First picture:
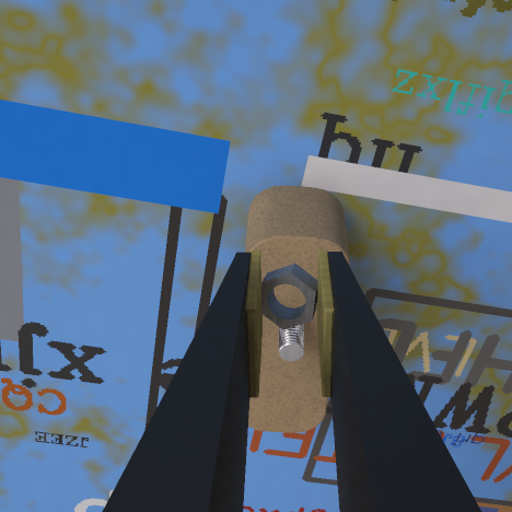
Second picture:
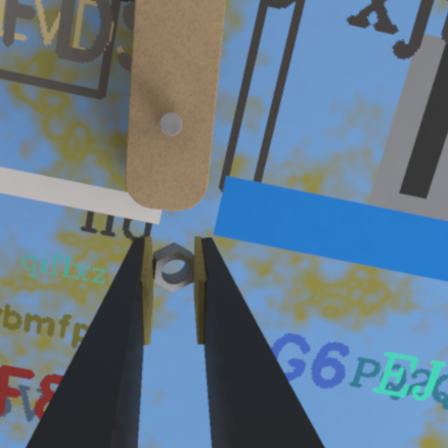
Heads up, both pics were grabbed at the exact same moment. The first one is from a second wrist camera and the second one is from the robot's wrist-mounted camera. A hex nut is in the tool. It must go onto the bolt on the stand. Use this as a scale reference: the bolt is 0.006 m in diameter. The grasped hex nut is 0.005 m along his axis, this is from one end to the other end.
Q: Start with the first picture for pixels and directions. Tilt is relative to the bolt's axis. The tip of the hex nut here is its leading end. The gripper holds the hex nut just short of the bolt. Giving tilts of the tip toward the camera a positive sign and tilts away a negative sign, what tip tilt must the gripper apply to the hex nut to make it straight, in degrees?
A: +16°

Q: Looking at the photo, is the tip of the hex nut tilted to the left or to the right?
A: To the right.

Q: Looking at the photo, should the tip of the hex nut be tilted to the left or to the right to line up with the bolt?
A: To the left.

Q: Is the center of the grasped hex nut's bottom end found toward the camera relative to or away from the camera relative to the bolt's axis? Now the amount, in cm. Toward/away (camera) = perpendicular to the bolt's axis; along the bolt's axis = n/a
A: 3.24 cm toward

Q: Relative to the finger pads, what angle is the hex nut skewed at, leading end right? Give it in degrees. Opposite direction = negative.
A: 11

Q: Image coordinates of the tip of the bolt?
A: (291, 353)

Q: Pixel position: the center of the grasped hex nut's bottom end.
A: (292, 290)

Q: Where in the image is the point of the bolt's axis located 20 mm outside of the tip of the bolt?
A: (292, 419)

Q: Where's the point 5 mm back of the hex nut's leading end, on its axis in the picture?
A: (286, 301)

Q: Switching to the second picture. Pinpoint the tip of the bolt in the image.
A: (171, 124)

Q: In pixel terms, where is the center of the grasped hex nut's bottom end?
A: (171, 261)

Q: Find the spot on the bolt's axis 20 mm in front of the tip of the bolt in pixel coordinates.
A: (170, 123)

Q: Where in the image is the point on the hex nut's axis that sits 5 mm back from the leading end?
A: (175, 272)

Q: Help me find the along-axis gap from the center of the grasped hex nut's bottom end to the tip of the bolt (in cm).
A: 1.78

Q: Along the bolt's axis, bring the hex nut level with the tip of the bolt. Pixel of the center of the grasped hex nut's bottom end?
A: (171, 246)

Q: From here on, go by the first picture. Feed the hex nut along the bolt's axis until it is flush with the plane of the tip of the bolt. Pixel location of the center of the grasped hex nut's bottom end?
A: (291, 234)

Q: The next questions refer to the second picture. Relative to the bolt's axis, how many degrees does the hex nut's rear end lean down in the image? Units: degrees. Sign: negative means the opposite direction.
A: 15

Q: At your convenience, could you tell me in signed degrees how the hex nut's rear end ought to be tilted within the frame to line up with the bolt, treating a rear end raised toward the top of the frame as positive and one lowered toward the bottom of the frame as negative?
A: +15°
